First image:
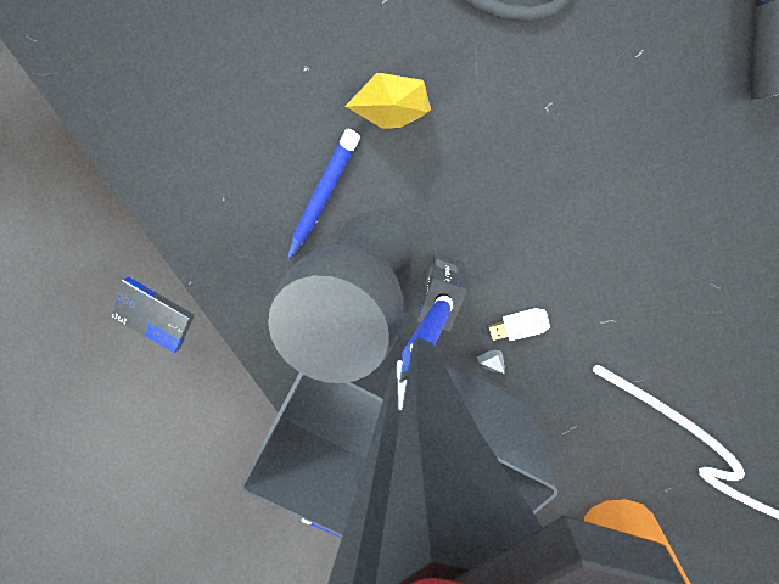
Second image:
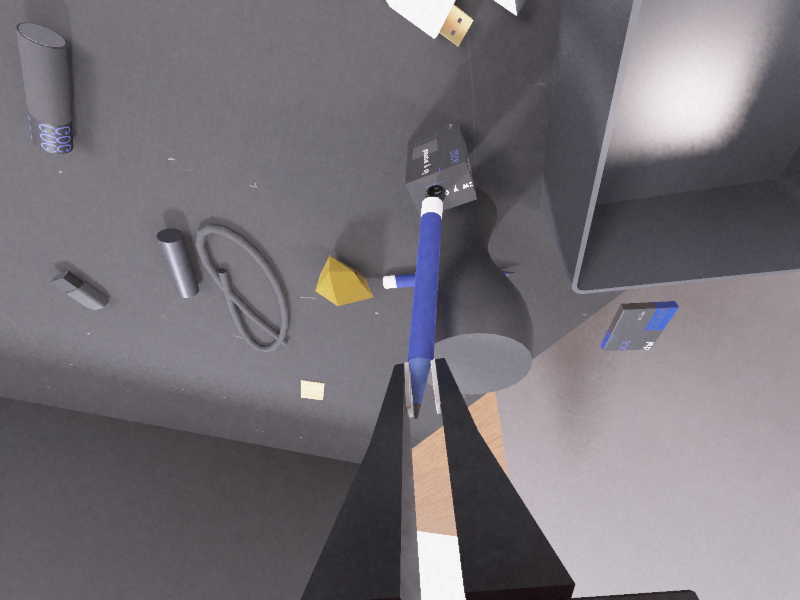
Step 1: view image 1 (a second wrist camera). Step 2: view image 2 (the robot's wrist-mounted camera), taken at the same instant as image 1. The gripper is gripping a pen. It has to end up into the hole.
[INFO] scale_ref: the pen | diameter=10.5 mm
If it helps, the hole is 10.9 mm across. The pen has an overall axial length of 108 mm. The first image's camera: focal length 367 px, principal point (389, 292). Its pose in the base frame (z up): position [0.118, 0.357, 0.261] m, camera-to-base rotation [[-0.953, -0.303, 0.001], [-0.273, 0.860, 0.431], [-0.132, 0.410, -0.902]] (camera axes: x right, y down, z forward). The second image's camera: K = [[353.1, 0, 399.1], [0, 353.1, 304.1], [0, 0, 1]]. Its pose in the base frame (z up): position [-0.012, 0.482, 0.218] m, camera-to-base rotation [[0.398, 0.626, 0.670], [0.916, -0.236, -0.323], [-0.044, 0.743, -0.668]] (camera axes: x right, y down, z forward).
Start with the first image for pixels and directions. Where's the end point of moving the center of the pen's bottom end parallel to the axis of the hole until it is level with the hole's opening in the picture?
(444, 298)

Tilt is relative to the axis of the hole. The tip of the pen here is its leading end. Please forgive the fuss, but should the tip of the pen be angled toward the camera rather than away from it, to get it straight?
Yes

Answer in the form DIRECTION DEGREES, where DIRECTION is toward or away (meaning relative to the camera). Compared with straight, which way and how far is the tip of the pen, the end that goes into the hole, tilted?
away 12

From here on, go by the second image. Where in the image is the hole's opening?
(435, 194)

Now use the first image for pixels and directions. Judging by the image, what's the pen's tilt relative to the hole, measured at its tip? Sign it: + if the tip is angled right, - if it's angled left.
8°

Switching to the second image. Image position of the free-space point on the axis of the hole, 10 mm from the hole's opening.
(436, 205)

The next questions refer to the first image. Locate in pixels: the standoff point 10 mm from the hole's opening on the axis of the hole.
(443, 308)

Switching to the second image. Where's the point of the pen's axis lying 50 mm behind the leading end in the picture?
(426, 286)

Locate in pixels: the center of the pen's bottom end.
(432, 203)

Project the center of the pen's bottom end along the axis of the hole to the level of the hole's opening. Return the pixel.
(432, 195)

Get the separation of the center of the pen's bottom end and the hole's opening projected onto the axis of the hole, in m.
0.0073 m

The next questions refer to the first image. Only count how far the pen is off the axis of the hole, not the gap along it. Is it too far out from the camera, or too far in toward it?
Too far in toward the camera, 1.8 mm.

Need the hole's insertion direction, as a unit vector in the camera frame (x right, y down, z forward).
[0.13, -0.41, 0.90]

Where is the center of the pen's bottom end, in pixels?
(444, 303)

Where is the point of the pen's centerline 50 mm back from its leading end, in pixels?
(430, 328)

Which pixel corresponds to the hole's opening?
(443, 301)

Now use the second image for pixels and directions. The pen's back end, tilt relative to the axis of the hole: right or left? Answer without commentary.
Left
